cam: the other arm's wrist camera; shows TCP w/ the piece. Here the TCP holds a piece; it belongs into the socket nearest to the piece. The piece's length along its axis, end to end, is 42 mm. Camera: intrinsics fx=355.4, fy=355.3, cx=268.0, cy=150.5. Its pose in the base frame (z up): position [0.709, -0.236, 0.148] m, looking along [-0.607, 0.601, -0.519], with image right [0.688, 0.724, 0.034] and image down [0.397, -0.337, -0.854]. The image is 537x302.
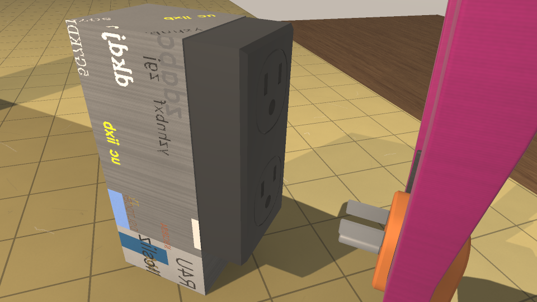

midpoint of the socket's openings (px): (268, 190)
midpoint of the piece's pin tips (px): (341, 225)
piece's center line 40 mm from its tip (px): (449, 258)
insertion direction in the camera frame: [-0.91, -0.24, 0.33]
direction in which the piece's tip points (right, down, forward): [-0.92, -0.23, 0.32]
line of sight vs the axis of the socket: 72.5°
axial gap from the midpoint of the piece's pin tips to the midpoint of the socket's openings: 0.0330 m
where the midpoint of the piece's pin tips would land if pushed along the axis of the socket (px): (266, 201)
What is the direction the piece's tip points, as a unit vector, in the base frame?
[-0.92, -0.39, 0.00]
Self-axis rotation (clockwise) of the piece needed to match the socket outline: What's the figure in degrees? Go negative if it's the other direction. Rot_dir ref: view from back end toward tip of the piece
0.0
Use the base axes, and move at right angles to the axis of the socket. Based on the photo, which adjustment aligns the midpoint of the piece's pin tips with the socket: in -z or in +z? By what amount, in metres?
+z, 0.0050 m
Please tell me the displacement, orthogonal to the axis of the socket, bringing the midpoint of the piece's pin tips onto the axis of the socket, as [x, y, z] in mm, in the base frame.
[-0.5, 1.3, 5.0]
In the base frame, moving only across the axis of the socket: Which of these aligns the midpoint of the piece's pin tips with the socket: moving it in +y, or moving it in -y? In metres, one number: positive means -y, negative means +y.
-0.0013
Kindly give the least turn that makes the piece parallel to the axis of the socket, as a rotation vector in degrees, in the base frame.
[0, 0, 0]
